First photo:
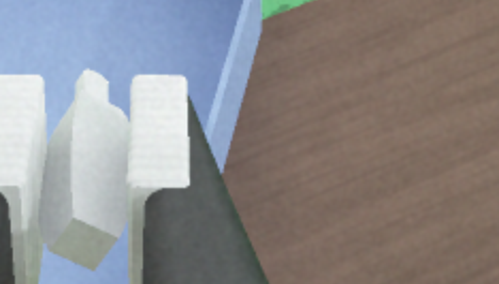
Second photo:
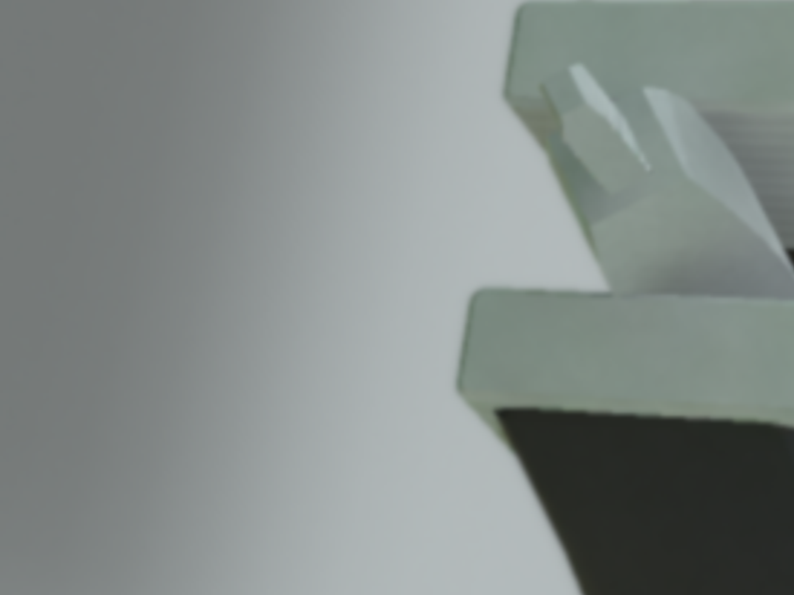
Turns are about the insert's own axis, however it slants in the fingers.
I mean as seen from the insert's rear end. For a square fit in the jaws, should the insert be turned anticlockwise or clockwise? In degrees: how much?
anticlockwise, 31°

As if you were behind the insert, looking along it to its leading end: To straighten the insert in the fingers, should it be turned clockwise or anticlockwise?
anticlockwise
